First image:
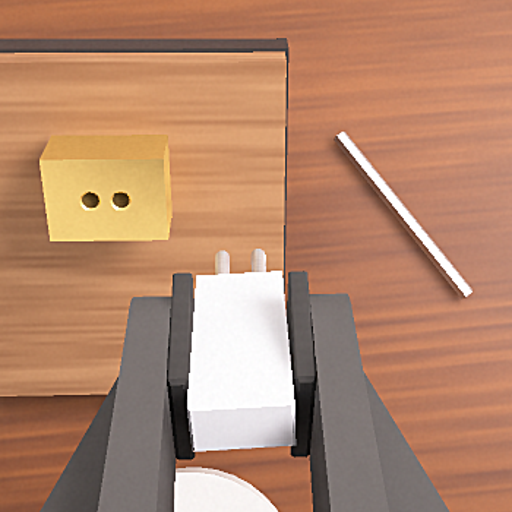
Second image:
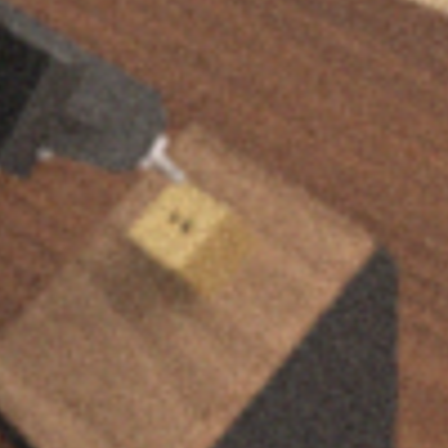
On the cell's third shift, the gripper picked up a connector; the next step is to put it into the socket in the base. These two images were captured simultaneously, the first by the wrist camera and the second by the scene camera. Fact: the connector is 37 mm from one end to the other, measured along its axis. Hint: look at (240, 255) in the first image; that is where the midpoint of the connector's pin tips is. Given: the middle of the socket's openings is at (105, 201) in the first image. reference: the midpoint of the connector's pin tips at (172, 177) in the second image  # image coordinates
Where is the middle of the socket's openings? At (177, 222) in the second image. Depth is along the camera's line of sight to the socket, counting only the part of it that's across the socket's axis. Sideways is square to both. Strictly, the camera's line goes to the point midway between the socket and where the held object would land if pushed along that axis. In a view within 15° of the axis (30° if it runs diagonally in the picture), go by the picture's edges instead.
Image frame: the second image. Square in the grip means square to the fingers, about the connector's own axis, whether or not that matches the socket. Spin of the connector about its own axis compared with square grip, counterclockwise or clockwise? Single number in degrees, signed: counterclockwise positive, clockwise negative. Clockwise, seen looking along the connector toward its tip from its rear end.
3
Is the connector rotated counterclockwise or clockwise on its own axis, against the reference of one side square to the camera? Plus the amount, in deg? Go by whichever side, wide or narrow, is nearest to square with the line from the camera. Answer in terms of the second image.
Hard to tell from this view: probably between 2° clockwise and 46° counterclockwise. A closer look or another angle would help.
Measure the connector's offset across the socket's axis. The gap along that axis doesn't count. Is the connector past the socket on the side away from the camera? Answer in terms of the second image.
No
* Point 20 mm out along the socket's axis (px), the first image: (88, 259)
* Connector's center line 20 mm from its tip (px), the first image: (241, 335)
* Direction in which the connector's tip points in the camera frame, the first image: [-0.04, -0.50, 0.87]
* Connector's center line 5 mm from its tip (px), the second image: (156, 161)
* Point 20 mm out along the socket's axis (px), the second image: (117, 163)
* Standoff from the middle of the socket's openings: 24.6 mm
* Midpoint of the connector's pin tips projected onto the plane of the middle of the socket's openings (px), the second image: (247, 252)
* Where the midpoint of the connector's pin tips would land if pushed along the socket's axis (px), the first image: (239, 184)
